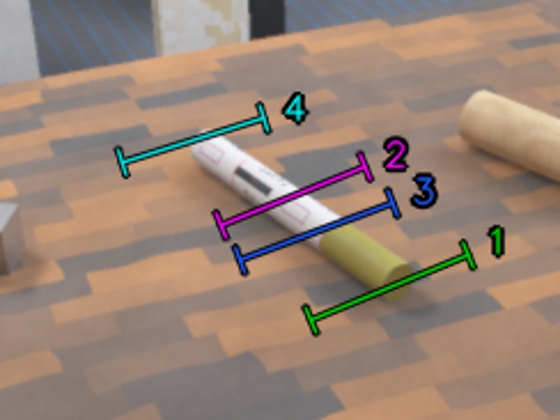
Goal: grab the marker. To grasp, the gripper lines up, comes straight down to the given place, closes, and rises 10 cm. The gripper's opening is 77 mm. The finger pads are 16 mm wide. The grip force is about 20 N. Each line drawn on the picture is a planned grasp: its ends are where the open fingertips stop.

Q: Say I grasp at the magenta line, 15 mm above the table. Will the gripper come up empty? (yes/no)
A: yes
